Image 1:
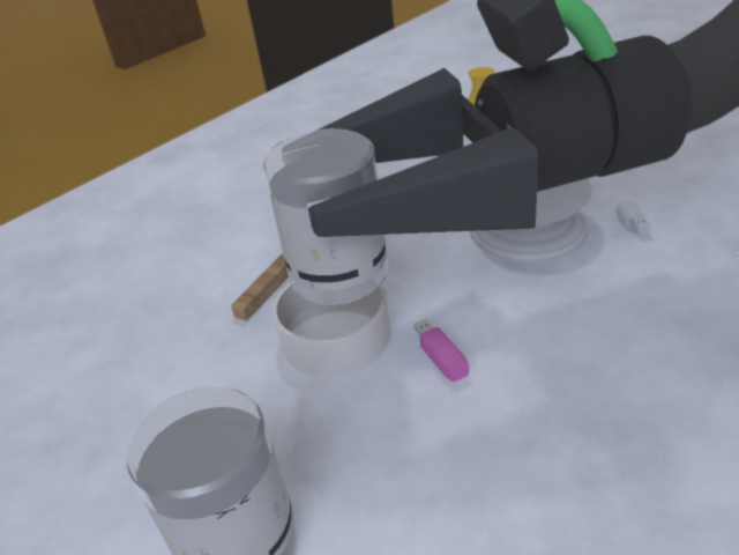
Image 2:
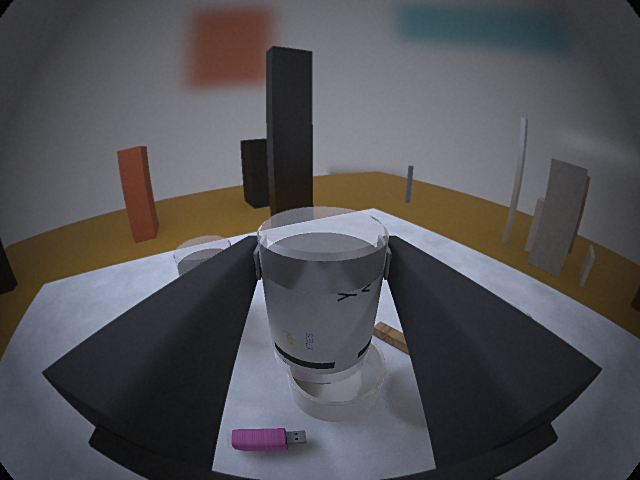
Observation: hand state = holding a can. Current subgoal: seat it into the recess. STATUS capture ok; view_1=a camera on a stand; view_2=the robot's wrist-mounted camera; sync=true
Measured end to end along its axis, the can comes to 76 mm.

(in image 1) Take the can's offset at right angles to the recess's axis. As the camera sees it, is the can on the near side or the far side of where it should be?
the near side

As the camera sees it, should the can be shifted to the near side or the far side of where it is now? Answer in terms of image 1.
the far side

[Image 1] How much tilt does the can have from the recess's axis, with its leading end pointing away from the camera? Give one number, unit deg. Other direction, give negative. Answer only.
0

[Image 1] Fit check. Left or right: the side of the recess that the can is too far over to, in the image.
Right
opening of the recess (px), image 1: [329, 302]
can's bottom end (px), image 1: [339, 275]
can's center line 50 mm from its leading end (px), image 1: [325, 197]
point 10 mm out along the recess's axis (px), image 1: [326, 288]
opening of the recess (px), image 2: [336, 362]
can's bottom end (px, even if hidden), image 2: [321, 347]
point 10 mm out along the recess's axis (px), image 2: [337, 353]
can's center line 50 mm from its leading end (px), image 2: [322, 276]
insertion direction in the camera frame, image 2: [0.00, 0.91, 0.41]
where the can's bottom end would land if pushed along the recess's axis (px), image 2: [321, 370]
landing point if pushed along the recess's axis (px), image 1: [345, 309]

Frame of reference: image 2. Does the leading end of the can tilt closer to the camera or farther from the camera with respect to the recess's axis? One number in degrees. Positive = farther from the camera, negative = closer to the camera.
0

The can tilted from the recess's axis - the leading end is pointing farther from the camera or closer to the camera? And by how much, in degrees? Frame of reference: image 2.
0°
